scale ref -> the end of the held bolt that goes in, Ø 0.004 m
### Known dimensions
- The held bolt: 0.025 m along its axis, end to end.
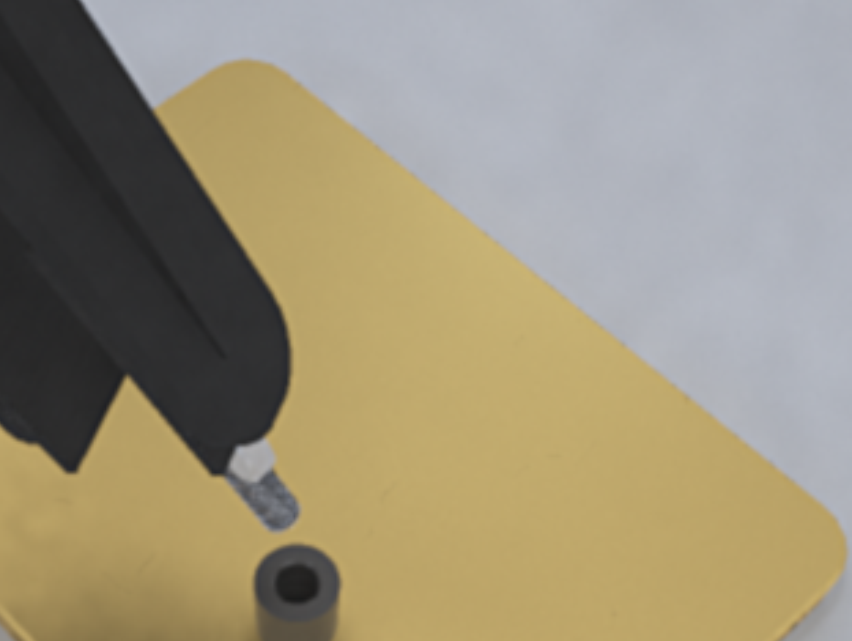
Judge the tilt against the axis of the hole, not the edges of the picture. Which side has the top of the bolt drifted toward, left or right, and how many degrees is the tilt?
Left, 28°
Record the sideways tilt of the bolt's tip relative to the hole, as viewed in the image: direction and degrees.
Right, 28°
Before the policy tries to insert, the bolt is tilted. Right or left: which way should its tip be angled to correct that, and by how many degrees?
Left, 28 degrees
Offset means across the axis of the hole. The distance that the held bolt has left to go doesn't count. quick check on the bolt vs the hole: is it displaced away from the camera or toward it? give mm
away from the camera, 3.3 mm
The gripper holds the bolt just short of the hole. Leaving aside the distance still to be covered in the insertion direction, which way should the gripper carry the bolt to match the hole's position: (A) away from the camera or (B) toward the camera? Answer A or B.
B
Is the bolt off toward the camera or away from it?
away
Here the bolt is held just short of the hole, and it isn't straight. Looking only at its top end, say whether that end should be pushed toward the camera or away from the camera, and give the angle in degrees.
Toward the camera, 11°
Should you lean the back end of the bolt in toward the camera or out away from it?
toward
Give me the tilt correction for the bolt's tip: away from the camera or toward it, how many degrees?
Away from the camera, 11°
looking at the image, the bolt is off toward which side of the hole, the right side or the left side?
the left side
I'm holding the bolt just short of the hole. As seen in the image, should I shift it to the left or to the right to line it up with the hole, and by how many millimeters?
To the right, 1.3 mm
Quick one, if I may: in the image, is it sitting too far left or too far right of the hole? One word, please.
left
